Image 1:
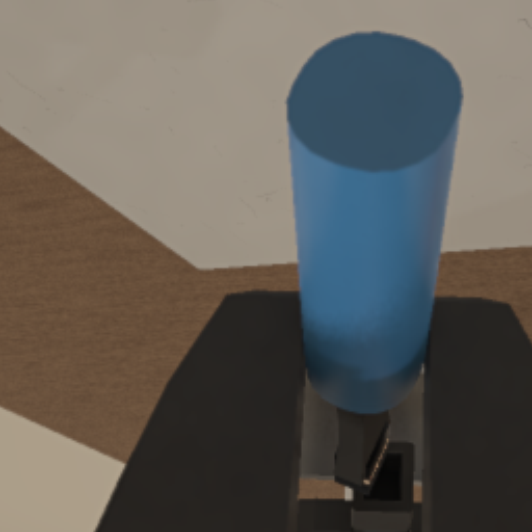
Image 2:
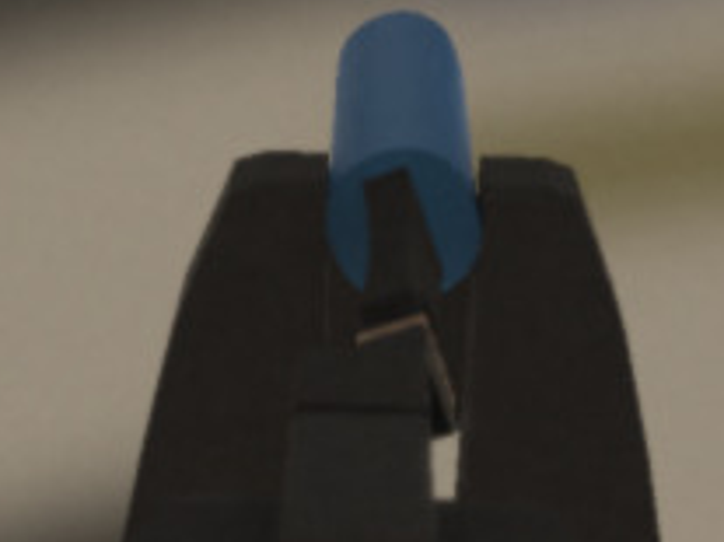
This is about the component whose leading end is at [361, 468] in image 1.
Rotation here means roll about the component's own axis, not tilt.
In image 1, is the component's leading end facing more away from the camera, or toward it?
Away
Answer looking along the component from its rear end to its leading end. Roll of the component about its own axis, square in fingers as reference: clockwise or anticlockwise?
Clockwise
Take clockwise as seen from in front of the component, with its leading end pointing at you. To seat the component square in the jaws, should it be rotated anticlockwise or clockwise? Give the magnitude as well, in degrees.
Clockwise, 20.8°
